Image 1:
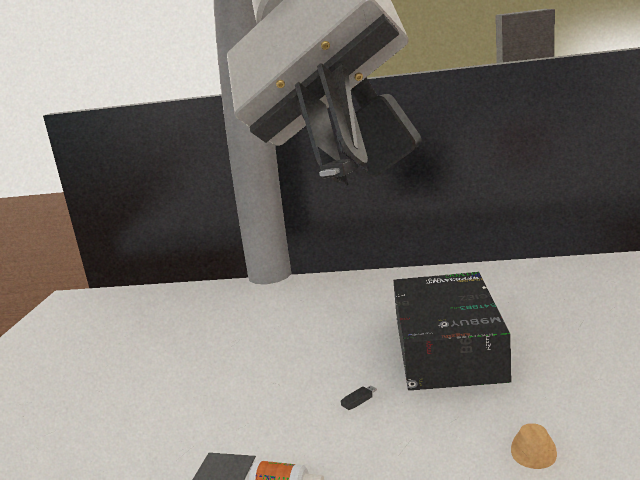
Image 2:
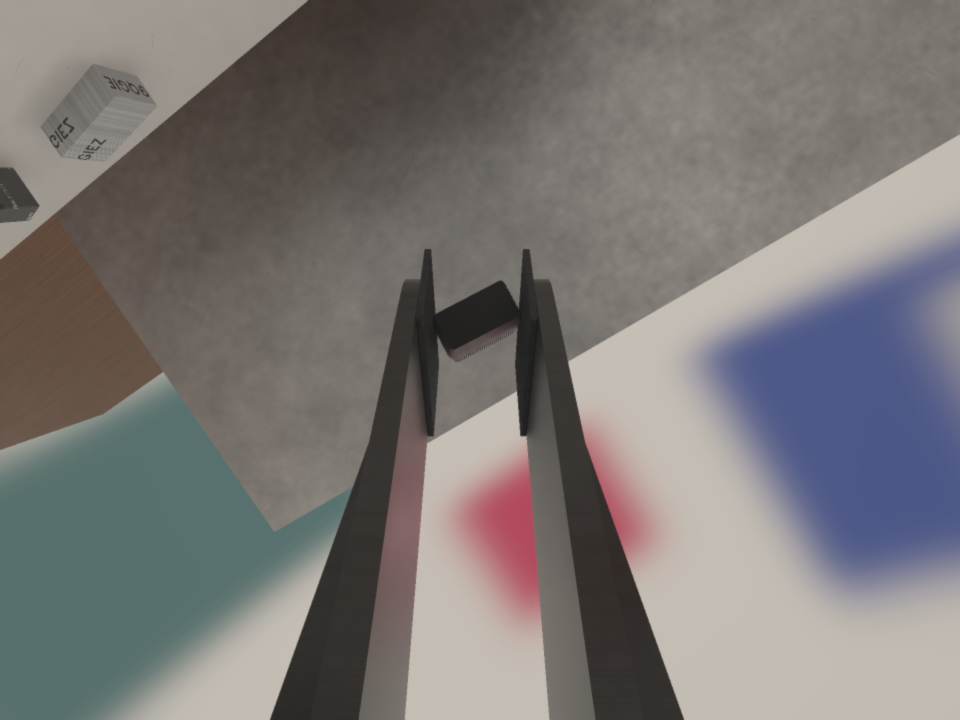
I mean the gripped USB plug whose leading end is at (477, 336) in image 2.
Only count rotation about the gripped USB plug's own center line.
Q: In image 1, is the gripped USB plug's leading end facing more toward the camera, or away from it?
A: toward
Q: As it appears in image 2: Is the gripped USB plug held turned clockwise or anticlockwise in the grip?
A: anticlockwise
